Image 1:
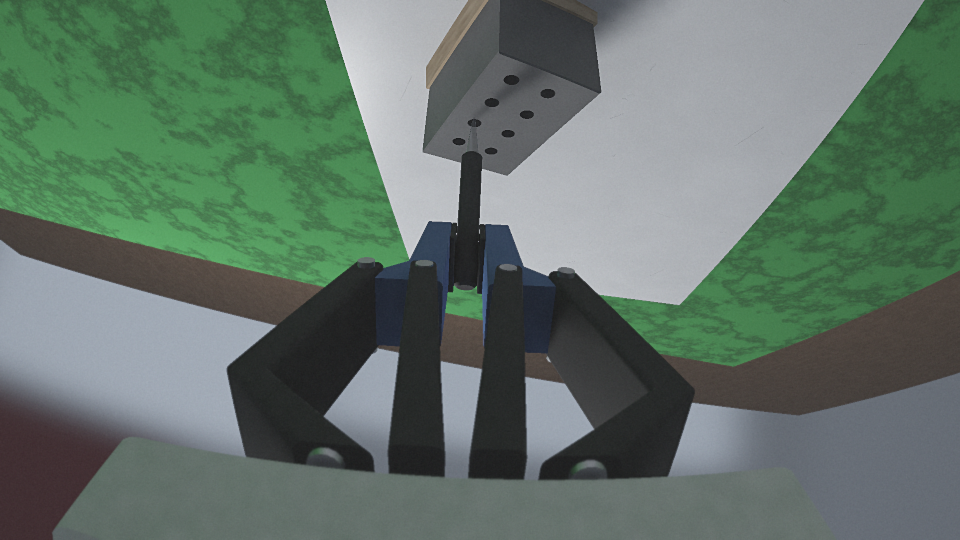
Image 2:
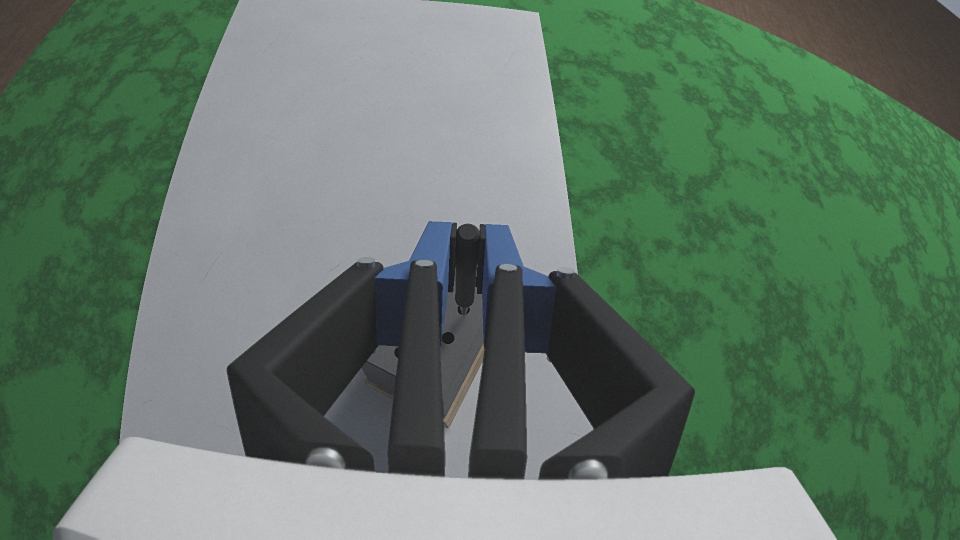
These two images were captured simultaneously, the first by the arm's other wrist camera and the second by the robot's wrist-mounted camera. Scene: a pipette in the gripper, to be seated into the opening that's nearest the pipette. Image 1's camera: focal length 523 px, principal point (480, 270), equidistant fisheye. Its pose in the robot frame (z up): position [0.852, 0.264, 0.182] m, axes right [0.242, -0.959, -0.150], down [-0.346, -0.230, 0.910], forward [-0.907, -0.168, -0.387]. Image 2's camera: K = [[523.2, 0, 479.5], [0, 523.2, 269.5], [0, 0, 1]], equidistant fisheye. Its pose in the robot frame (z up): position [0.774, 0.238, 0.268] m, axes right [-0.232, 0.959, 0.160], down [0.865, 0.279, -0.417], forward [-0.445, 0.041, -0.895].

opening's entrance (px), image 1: (474, 123)
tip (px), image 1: (474, 118)
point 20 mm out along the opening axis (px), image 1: (472, 165)
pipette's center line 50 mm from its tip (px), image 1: (467, 232)
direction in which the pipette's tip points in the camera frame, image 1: [0.04, -0.94, 0.34]
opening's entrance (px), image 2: (463, 309)
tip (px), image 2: (463, 316)
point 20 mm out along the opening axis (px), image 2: (464, 289)
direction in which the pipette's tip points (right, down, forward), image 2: [-0.05, 0.47, 0.88]
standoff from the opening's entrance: 0.2 mm
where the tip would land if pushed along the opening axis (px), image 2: (463, 316)
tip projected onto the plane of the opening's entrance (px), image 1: (474, 117)

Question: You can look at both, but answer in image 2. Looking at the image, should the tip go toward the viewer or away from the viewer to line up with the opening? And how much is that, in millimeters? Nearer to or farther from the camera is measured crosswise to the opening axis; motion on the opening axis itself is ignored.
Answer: away, 3.6 mm

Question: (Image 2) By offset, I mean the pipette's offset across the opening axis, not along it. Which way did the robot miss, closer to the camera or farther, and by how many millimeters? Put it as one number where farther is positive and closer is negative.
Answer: -3.6 mm

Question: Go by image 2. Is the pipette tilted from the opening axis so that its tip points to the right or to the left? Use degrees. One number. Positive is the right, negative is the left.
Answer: 0

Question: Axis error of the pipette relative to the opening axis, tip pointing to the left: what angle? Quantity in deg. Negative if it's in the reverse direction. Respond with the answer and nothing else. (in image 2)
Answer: 0
